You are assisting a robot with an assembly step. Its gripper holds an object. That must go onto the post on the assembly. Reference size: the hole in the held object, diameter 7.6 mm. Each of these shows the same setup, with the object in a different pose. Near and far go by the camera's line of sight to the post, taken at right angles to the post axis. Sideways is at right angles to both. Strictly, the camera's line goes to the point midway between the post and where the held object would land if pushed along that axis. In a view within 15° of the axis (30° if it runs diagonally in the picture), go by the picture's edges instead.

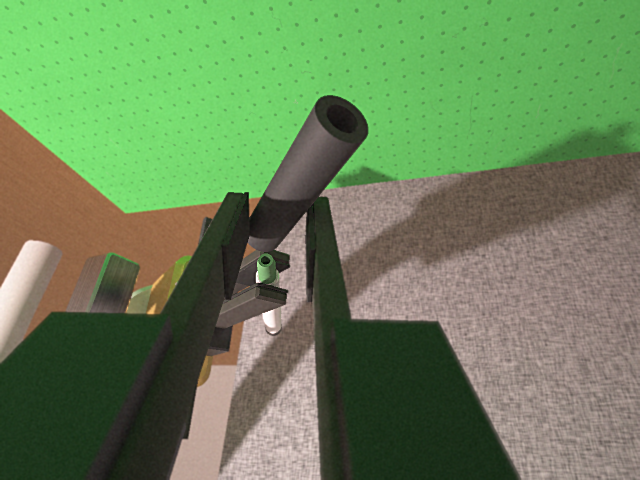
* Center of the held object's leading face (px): (262, 234)
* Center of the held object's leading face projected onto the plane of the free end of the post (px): (265, 260)
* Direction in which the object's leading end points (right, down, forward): [-0.43, 0.43, 0.79]

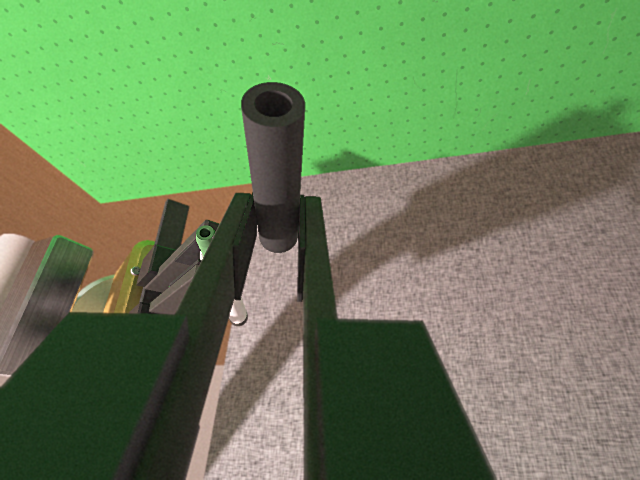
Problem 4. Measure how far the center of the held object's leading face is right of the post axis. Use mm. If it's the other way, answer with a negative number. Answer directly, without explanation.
+23.0
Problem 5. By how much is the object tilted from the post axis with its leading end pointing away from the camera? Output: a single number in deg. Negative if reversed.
0.0
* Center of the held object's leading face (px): (278, 236)
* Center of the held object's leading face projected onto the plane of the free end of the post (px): (278, 236)
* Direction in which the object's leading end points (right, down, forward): [-0.08, 0.48, 0.88]

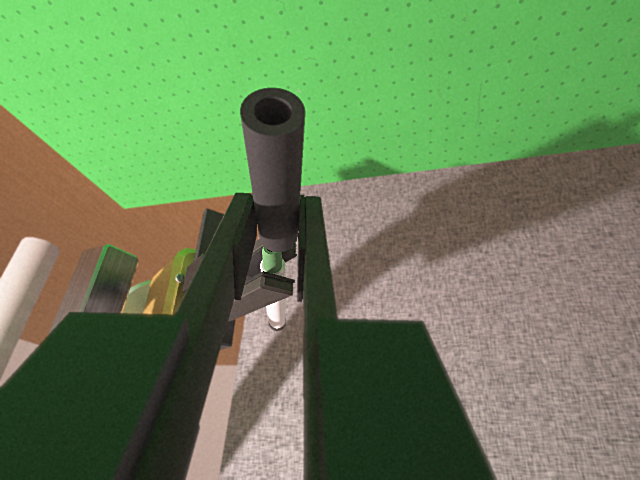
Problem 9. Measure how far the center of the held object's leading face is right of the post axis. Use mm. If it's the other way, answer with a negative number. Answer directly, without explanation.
+2.7
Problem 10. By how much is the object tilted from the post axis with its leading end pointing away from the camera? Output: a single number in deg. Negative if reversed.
+2.6
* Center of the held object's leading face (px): (278, 234)
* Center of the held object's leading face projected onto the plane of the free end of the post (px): (279, 247)
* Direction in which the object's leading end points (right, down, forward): [-0.08, 0.43, 0.90]

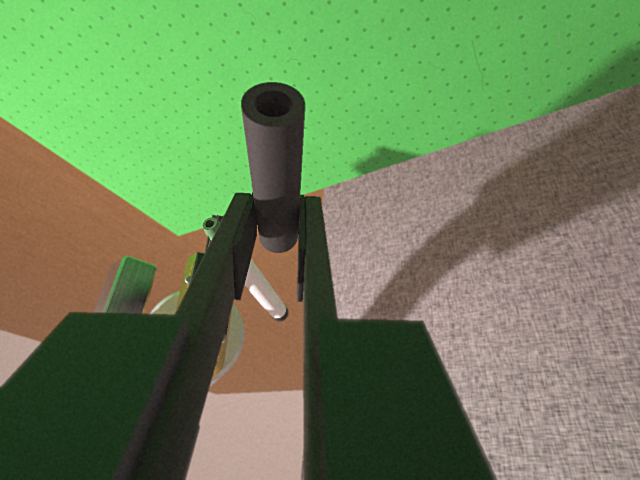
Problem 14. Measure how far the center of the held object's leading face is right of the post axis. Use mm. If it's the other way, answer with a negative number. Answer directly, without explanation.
+17.4
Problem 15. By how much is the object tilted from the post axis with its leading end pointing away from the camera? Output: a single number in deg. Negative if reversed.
+11.2
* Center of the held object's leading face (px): (278, 236)
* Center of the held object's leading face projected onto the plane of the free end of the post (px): (282, 244)
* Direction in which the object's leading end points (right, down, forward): [-0.08, 0.48, 0.88]

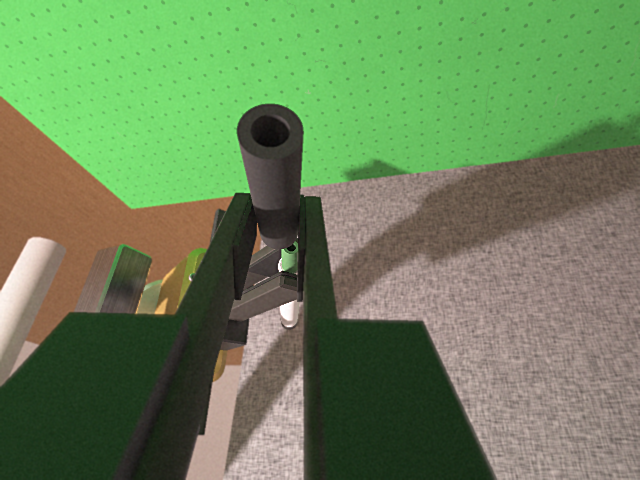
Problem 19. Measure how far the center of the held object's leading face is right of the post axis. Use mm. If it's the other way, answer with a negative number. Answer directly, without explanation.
-4.2
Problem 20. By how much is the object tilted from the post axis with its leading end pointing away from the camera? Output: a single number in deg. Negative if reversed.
+9.0
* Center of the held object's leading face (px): (279, 231)
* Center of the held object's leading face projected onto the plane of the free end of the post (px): (279, 246)
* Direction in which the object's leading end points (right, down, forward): [-0.08, 0.33, 0.94]

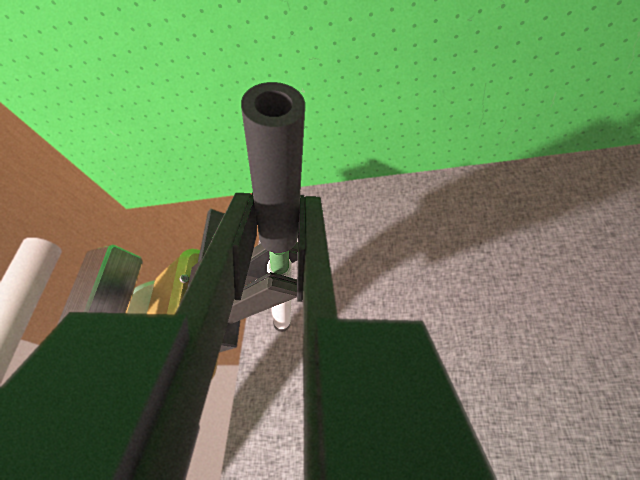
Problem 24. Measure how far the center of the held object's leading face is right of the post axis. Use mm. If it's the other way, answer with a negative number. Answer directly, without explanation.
0.0
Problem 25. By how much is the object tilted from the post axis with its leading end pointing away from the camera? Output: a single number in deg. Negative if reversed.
0.0
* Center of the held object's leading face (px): (278, 236)
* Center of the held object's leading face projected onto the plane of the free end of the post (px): (279, 248)
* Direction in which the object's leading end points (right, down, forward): [-0.08, 0.48, 0.88]

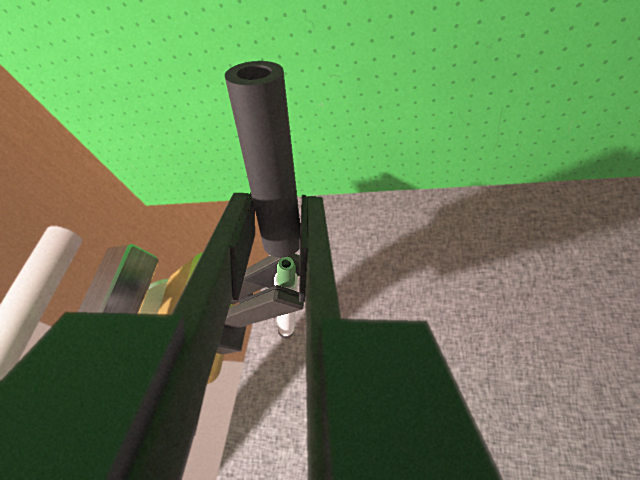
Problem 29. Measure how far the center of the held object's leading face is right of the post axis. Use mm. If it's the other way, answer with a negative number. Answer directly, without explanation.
-1.2
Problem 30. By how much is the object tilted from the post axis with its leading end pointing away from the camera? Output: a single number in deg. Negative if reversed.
-15.1
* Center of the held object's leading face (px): (282, 243)
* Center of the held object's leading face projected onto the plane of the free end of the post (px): (283, 266)
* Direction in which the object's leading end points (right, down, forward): [0.04, 0.68, 0.73]

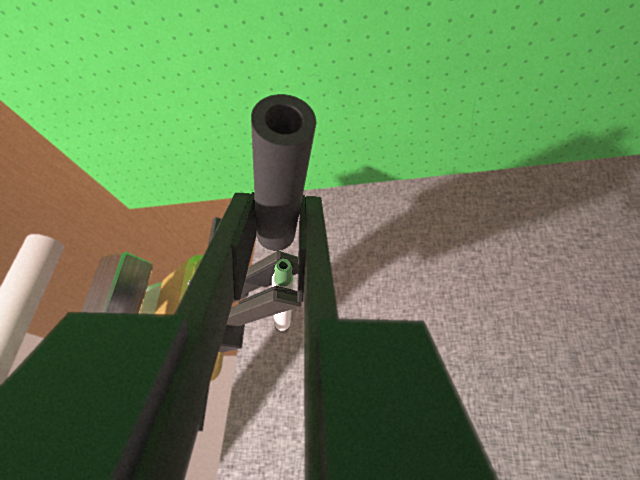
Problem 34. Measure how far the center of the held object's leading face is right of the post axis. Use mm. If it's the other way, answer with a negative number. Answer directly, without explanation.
-2.7
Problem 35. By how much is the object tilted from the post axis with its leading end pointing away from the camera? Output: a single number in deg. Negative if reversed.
+3.8
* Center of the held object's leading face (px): (275, 233)
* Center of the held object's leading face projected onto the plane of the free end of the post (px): (276, 264)
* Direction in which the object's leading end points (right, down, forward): [-0.14, 0.39, 0.91]
